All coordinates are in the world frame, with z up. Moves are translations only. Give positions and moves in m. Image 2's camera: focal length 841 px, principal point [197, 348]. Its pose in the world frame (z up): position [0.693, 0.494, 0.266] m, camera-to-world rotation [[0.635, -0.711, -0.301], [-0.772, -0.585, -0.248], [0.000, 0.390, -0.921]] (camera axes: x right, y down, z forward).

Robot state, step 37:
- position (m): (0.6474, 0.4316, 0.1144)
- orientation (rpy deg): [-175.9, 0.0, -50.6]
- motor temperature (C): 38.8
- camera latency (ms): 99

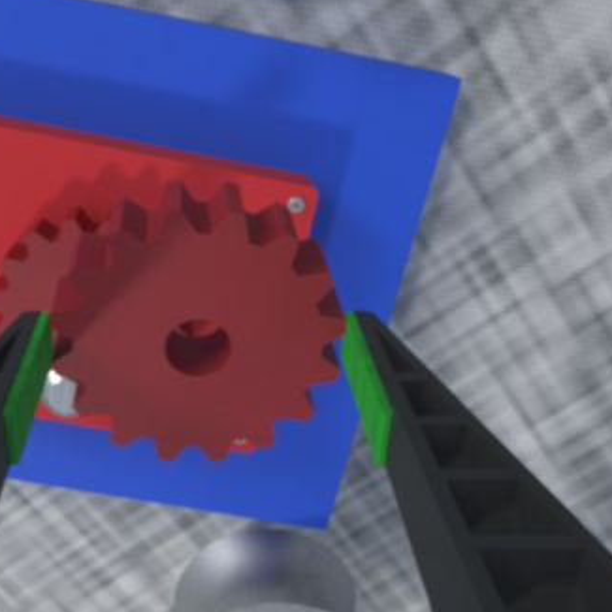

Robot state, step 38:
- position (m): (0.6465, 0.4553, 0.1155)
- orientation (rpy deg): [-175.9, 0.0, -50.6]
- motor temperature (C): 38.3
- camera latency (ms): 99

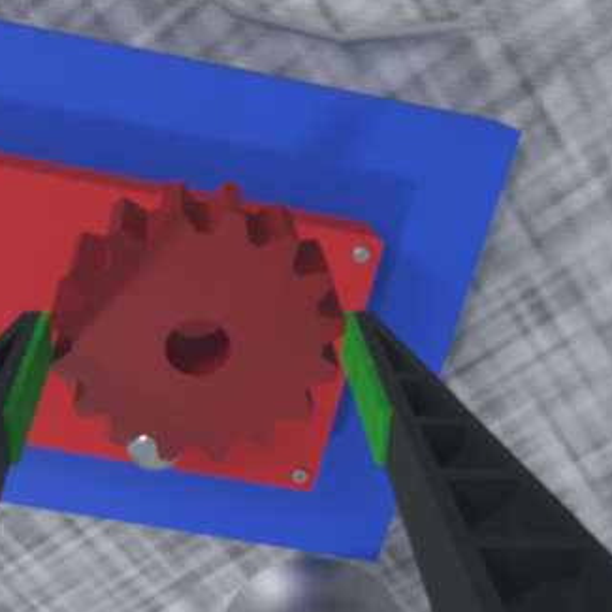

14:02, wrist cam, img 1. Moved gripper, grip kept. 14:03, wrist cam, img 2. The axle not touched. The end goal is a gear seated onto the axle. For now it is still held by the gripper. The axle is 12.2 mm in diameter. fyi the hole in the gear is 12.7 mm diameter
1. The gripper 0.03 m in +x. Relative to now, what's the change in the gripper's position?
(0.0300, 0.0000, 0.0000)

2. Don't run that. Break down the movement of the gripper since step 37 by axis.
(-0.0009, 0.0237, 0.0011)

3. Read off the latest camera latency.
99 ms
